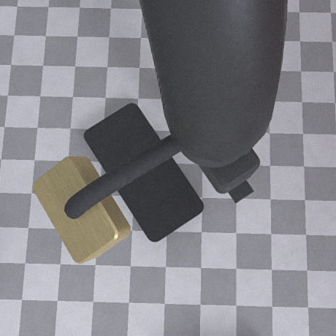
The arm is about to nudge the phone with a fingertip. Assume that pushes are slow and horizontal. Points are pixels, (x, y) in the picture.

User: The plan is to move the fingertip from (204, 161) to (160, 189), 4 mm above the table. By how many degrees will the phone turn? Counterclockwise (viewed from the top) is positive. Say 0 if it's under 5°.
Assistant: -19

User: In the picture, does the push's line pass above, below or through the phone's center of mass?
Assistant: Below it

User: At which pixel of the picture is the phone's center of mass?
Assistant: (143, 171)
